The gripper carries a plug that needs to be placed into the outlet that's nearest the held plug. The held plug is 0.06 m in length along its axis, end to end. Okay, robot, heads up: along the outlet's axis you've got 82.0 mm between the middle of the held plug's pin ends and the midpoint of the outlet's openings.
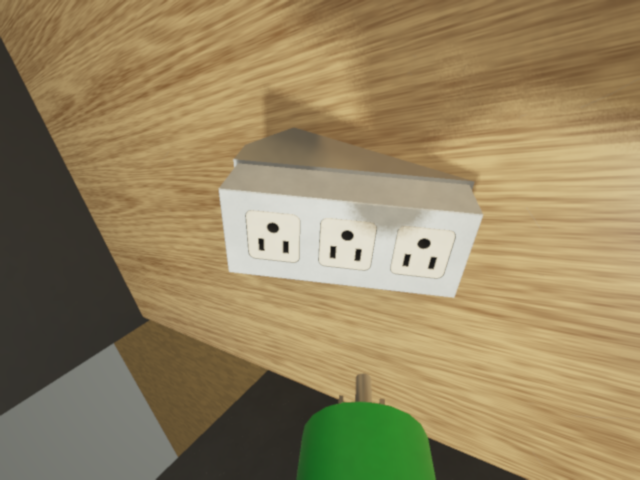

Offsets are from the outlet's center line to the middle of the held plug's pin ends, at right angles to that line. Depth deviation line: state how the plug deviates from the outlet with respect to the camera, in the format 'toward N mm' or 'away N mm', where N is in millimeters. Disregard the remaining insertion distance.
toward 3 mm

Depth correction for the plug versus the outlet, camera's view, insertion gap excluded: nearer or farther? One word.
farther

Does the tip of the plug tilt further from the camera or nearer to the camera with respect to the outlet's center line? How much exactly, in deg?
further, 8 degrees

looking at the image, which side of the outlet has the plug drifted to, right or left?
right

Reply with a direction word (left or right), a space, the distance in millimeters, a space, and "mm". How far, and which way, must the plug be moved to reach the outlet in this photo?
left 10 mm

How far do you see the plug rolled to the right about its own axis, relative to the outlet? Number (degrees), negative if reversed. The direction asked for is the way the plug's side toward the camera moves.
-3
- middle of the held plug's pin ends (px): (362, 391)
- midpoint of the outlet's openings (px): (346, 245)
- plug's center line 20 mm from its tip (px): (363, 453)
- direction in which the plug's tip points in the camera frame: [0.09, -0.45, 0.89]
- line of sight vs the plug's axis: 49 degrees
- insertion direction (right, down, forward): [0.12, -0.57, 0.81]
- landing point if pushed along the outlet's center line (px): (366, 241)
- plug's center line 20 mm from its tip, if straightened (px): (360, 458)
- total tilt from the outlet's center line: 8 degrees
